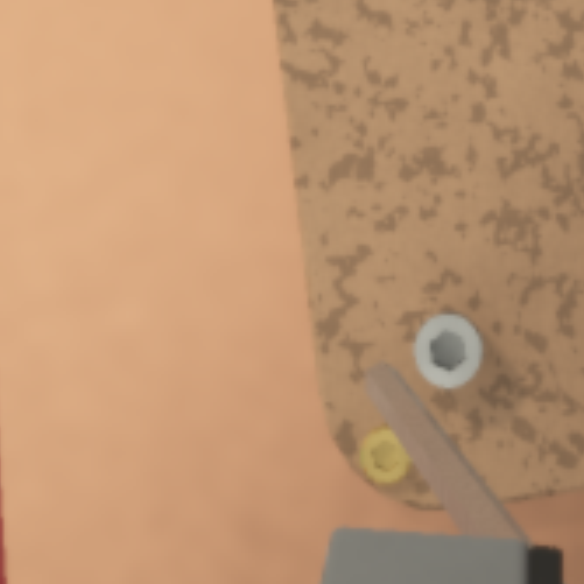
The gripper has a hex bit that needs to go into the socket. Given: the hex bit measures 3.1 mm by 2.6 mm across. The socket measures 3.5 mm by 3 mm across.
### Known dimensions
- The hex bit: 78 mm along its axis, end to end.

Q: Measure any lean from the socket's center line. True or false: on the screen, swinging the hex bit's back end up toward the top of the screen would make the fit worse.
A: False

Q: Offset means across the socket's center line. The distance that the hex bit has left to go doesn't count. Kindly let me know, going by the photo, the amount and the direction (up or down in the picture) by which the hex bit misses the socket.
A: Down, 1.3 mm

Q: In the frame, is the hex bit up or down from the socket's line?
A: It's down from the line in the frame.

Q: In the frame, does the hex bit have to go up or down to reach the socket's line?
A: It has to go up in the frame.

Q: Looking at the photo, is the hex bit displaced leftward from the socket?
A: Yes

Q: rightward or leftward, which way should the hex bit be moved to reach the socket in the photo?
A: rightward

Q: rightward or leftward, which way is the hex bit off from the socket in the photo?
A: leftward

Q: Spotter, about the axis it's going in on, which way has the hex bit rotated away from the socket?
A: Clockwise

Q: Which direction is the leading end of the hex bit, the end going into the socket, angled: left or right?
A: left

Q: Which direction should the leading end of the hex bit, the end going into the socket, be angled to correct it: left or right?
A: right
